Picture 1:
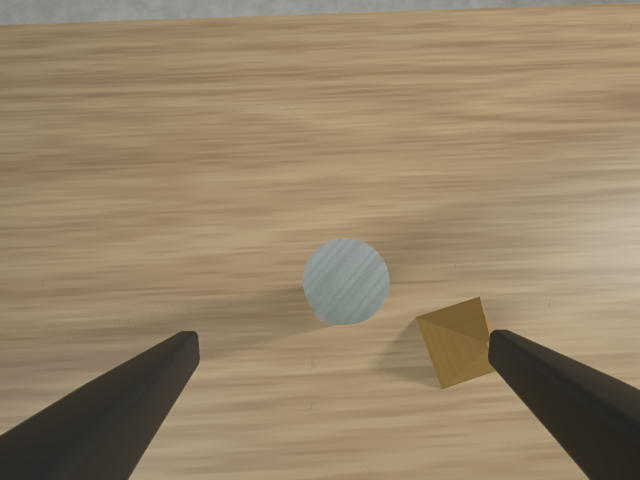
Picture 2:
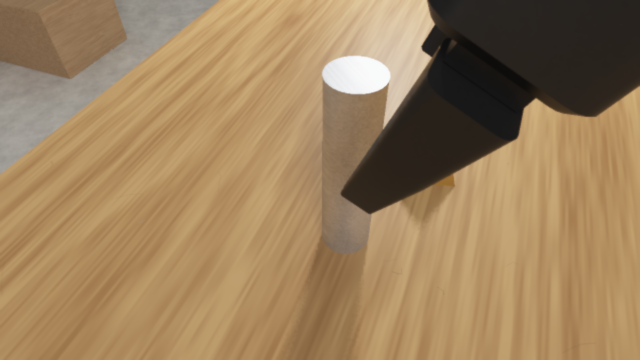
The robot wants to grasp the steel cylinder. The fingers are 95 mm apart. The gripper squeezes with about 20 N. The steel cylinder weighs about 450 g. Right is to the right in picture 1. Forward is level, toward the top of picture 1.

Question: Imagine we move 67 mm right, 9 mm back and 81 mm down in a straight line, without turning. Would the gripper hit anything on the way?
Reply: No
